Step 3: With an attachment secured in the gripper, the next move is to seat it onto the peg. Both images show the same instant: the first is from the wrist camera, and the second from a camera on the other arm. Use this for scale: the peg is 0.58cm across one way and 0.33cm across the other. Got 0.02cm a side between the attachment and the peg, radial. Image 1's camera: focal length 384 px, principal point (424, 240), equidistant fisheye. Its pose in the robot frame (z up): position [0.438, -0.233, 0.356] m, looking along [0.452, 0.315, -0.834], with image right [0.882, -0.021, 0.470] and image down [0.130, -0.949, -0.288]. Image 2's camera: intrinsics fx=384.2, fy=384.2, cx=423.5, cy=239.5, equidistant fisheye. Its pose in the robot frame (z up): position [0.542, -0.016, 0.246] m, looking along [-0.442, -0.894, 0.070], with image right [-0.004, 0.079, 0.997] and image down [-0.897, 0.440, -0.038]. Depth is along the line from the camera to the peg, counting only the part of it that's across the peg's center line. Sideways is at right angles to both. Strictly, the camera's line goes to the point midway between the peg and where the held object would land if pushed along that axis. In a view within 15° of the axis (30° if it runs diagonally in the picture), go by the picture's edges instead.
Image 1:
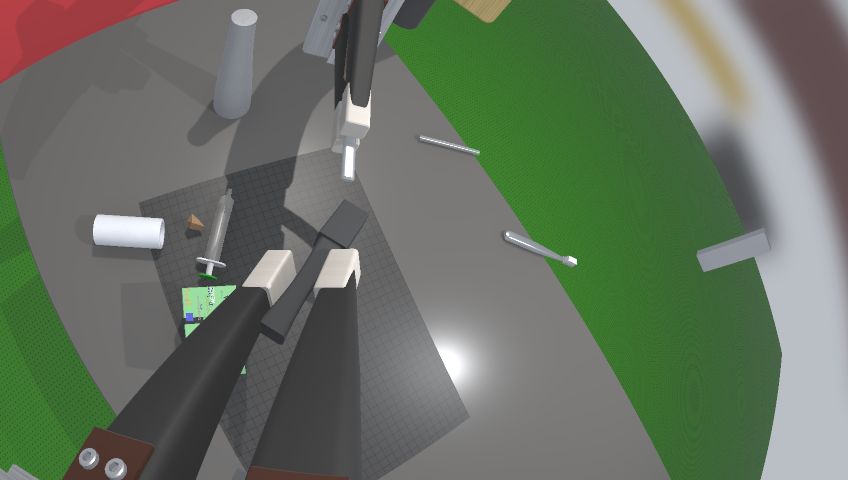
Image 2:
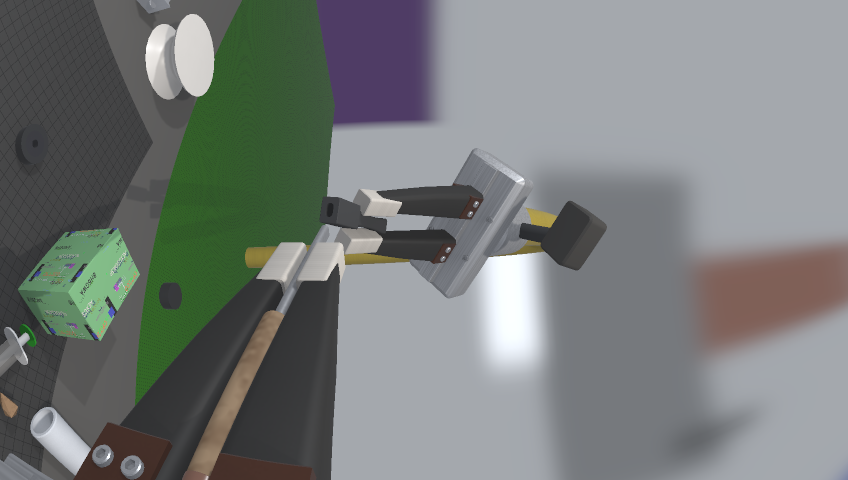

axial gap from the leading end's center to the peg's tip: 14.4 mm
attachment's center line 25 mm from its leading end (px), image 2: (353, 217)
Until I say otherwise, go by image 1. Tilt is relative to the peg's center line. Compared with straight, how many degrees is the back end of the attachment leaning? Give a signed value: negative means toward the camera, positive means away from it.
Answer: -25°
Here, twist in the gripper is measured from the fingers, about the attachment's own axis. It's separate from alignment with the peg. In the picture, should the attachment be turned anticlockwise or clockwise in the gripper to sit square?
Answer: anticlockwise
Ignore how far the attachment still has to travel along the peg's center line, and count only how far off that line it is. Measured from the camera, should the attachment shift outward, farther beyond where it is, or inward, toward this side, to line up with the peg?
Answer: Inward
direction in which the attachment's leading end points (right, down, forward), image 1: [0.28, -0.61, 0.74]
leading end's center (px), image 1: (353, 213)
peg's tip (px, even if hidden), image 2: (325, 230)
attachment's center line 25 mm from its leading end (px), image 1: (325, 252)
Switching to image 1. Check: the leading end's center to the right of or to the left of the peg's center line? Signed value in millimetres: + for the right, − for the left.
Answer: 2.9
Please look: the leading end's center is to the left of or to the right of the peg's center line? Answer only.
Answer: right
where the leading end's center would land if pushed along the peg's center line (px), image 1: (354, 183)
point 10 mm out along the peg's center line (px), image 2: (330, 220)
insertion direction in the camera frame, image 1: [-0.06, -0.92, 0.38]
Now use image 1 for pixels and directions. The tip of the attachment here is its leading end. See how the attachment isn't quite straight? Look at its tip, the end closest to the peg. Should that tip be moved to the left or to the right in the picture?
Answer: Left
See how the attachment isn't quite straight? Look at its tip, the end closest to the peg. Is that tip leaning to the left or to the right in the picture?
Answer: Right
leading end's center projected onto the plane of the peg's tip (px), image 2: (321, 223)
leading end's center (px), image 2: (329, 209)
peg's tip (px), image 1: (347, 180)
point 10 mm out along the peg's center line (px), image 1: (346, 201)
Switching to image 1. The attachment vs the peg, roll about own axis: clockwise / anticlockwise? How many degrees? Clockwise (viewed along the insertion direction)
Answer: 3° anticlockwise
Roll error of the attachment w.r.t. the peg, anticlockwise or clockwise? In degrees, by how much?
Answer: 3° anticlockwise
